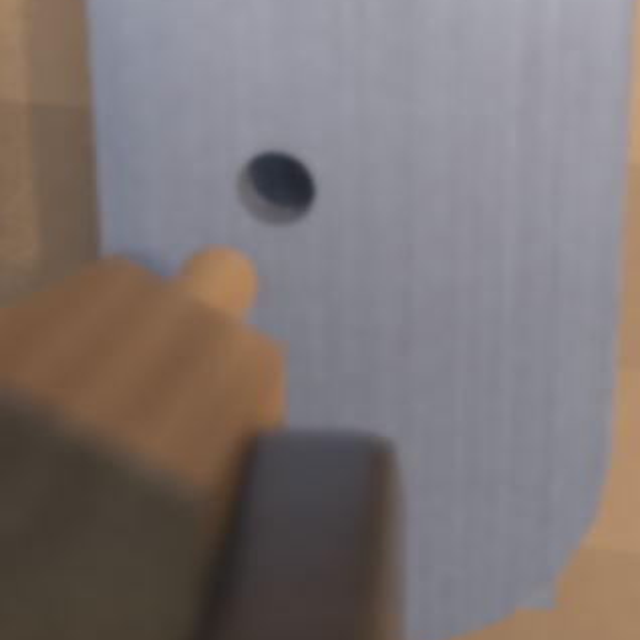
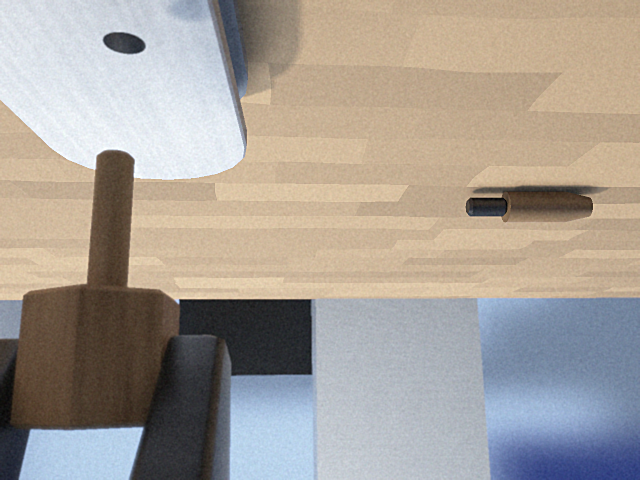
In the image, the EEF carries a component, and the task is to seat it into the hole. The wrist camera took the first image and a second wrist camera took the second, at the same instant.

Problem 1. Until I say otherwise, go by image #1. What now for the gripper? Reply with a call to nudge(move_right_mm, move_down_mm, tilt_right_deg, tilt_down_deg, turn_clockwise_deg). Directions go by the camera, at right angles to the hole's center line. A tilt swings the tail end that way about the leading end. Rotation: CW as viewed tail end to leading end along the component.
nudge(0.0, -0.3, 0, 0, 0)
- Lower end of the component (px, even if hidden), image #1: [220, 279]
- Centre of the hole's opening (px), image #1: [276, 188]
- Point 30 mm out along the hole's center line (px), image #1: [125, 416]
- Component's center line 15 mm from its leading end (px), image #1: [134, 409]
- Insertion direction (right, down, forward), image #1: [0.00, -0.32, 0.95]
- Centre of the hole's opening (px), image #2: [124, 43]
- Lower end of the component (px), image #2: [116, 154]
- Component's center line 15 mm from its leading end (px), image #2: [107, 289]
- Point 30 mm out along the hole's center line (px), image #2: [107, 301]
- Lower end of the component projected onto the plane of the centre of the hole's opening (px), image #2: [123, 42]
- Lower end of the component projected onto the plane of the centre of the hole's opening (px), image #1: [276, 192]
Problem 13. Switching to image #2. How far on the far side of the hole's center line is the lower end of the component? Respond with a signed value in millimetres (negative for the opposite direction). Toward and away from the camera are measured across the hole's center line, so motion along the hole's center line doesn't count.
-0.2
